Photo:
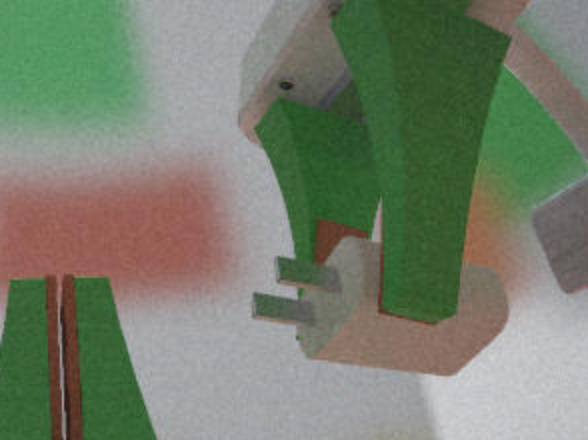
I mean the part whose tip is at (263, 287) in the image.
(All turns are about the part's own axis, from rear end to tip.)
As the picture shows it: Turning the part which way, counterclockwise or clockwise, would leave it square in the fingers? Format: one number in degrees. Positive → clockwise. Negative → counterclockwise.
24
